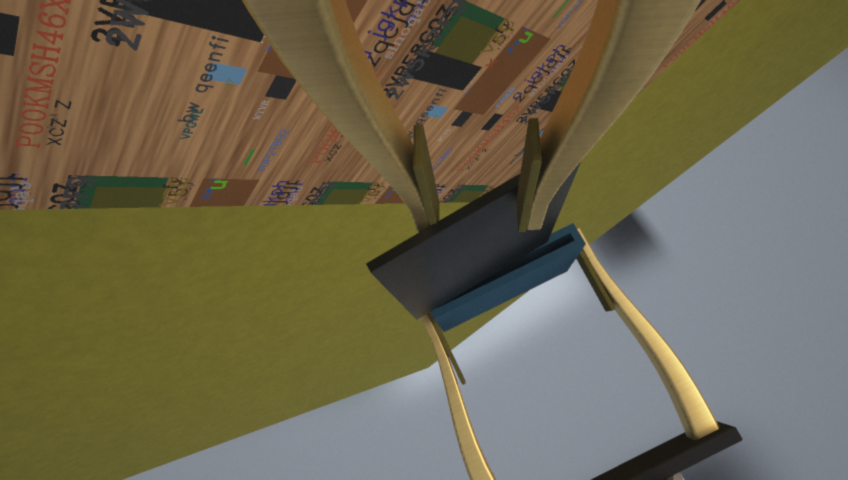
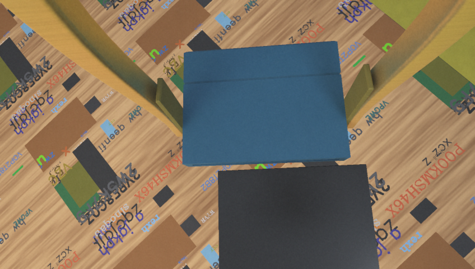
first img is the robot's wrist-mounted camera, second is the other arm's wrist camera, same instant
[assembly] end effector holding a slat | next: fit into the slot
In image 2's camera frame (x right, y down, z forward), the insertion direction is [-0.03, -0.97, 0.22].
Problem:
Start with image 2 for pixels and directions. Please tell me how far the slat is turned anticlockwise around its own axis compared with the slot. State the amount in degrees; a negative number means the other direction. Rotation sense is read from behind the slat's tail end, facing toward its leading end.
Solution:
+4.5
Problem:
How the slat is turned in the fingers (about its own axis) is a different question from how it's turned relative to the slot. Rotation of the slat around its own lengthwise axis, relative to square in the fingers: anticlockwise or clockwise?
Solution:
anticlockwise
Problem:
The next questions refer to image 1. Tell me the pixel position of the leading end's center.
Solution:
[480, 278]
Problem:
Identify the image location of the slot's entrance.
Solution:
[504, 270]
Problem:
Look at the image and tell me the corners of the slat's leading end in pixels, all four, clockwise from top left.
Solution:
[413, 314], [543, 236], [547, 242], [416, 320]
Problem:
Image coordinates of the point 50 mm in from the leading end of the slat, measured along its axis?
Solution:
[479, 245]
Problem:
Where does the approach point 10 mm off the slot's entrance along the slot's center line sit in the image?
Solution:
[505, 264]
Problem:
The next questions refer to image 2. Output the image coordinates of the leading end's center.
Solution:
[288, 167]
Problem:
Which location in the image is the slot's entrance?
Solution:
[264, 162]
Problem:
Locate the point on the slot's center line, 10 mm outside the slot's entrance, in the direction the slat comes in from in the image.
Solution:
[265, 185]
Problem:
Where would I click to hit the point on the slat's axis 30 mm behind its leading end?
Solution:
[293, 241]
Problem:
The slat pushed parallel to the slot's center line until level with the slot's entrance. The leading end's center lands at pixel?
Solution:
[288, 161]
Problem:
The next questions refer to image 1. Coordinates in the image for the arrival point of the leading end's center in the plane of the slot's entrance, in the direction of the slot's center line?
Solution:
[480, 279]
